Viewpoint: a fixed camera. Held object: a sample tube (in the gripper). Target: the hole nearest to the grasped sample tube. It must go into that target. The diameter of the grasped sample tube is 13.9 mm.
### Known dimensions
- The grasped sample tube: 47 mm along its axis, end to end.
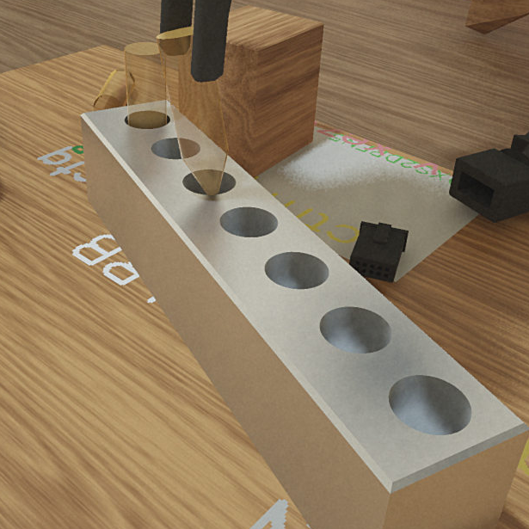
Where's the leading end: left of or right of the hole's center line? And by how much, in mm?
1 mm right
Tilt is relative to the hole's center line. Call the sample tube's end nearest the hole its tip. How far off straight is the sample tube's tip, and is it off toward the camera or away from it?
7°, toward the camera
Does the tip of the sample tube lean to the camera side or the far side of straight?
It leans to the camera side, by 7°.
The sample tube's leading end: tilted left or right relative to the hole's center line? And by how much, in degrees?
11° right
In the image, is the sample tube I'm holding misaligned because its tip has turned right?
Yes
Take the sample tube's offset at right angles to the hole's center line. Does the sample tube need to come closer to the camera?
No.
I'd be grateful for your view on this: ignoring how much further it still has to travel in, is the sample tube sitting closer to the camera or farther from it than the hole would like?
closer
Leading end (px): [212, 192]
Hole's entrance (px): [209, 181]
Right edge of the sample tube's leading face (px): [218, 192]
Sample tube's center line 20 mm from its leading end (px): [200, 129]
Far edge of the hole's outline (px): [209, 169]
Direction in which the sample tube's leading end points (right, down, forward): [0.16, 0.89, 0.42]
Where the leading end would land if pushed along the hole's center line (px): [212, 194]
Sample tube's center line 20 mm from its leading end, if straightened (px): [213, 131]
